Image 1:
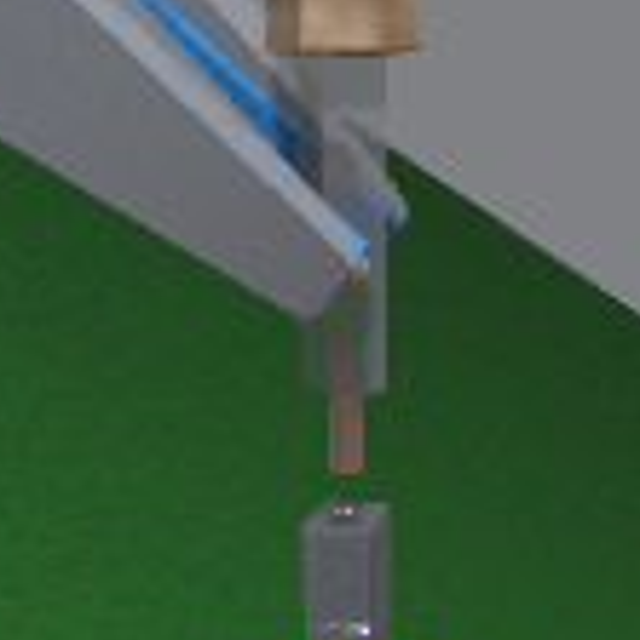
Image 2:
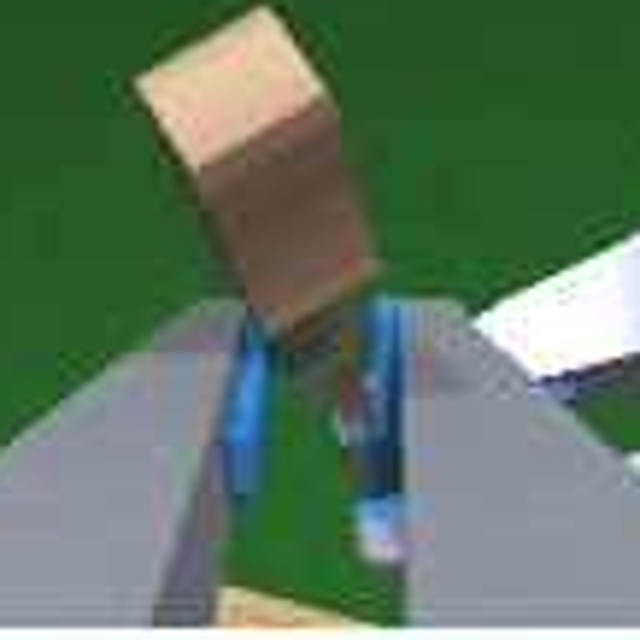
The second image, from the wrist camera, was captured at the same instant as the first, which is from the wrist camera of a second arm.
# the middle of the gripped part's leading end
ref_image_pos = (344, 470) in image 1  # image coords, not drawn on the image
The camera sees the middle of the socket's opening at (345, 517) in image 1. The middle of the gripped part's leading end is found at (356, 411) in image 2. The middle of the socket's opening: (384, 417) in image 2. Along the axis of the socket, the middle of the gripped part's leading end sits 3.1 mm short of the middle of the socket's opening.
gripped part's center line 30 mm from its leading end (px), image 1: (339, 70)
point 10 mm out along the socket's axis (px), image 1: (341, 397)
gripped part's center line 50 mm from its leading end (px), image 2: (247, 132)
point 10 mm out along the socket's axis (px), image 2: (381, 377)
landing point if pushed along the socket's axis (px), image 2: (357, 423)
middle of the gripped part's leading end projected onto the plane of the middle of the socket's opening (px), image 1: (345, 506)
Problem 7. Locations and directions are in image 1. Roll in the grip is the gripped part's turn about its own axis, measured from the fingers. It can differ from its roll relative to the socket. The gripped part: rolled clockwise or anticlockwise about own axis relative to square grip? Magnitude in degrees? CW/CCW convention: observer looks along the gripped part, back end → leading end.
Can't tell exactly from this view: probably between 18 degrees anticlockwise and 53 degrees anticlockwise. I'd look again from closer, or from another side.
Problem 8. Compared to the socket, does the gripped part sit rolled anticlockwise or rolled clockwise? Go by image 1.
anticlockwise
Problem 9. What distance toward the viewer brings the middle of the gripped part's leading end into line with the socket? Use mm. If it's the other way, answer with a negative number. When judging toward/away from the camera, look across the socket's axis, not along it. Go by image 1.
2.8
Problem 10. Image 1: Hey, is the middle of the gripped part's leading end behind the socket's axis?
yes
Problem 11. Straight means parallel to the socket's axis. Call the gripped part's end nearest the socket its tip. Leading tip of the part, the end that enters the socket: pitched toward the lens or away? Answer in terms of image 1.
Toward the lens
